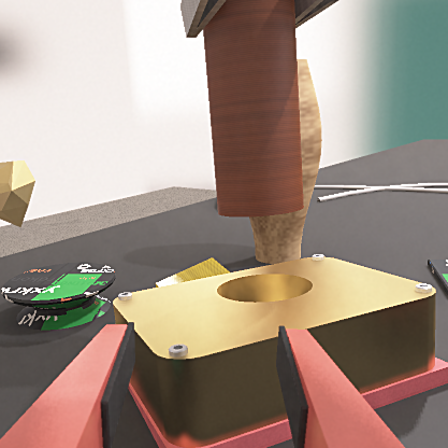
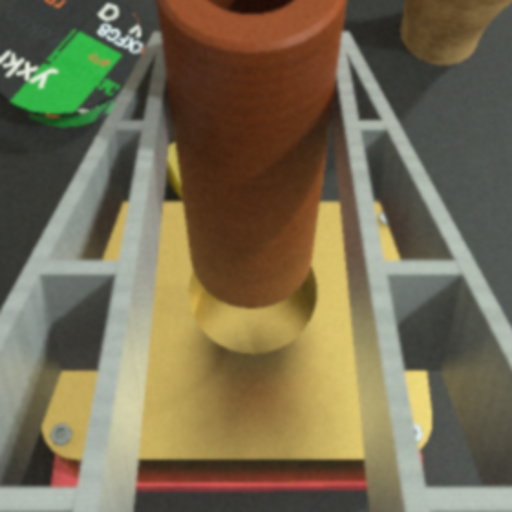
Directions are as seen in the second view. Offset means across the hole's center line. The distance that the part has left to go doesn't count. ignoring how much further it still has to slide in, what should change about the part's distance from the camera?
make it farther
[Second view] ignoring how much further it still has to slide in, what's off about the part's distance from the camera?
it's too close
